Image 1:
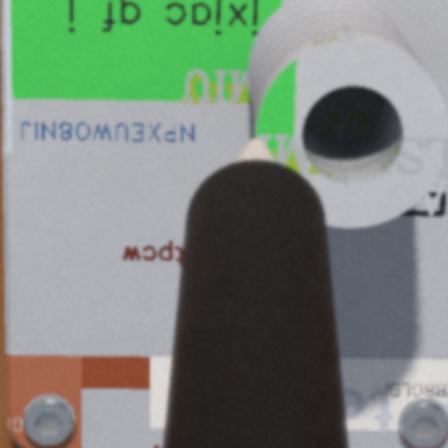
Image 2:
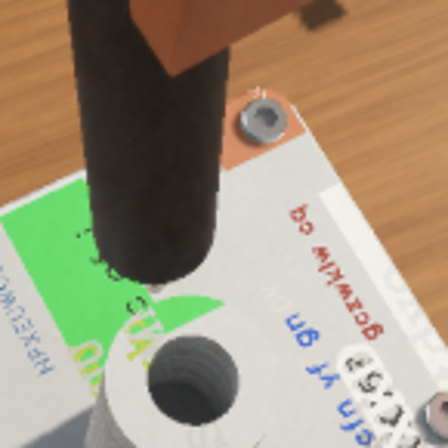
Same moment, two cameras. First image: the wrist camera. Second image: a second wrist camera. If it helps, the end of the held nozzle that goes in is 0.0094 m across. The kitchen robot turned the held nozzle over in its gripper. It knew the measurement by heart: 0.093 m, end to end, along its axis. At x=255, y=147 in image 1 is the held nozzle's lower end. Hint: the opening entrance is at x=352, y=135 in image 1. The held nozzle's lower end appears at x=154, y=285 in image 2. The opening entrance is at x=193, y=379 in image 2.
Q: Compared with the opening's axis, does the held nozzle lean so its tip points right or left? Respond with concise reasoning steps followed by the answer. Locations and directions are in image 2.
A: Tip at x=154, y=285
50 mm back along its center line: x=152, y=104
If it were straight, that would be at x=216, y=89
The difference has a component of 54.7 px left
At about 11.97 px/mm, that's 54.7 / 11.97 = 4.6 mm
Its rear end leans asin(4.6 / 50) = 5° that way, so its tip points right
So: Right

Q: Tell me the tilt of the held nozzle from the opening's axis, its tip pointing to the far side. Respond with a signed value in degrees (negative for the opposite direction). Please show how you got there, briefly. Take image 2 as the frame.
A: Tip at x=154, y=285
50 mm back along its center line: x=152, y=104
If it were straight, that would be at x=216, y=89
The difference has a component of 35.7 px to the near side
At about 10.74 px/mm, that's 35.7 / 10.74 = 3.3 mm
Its rear end leans asin(3.3 / 50) = 4° that way, so its tip points to the far side
So: 4

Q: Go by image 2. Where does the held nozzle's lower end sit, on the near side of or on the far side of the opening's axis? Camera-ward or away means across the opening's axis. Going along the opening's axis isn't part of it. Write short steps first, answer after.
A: Image 2: tip at x=154, y=285, opening at x=193, y=379
Image 1: tip at x=255, y=147, opening at x=352, y=135
Let g be the gap along the axis, d the offset away from image 2's camera, and s the offset to the right in image 2
s ≈ -7.6 mm
In image 2 it looks 7.5 mm out along the axis: 0.3 g + 0.95 d + 0.06 s = 7.5
In image 1 it looks -2.1 mm out along the axis: 0.24 g - 0.92 d - 0.32 s = -2.1
Solving: g = 6.0 mm, d = 6.5 mm
So: Far side

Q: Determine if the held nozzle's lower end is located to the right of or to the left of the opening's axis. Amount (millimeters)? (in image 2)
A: 7.6 mm left
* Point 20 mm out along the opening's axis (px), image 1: x=371, y=186
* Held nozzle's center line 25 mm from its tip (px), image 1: x=255, y=249
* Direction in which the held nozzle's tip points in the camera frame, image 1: [0.00, -0.35, 0.94]
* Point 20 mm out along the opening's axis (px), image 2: x=217, y=323
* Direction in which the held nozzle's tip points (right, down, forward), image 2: [0.00, 0.43, 0.90]
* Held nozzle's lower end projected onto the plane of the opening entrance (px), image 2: x=149, y=302
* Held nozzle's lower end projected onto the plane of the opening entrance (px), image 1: x=254, y=133

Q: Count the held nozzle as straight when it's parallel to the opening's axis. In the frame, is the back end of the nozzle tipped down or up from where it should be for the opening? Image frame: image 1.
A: down

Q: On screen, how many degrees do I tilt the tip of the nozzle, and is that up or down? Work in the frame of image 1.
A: 6°, down
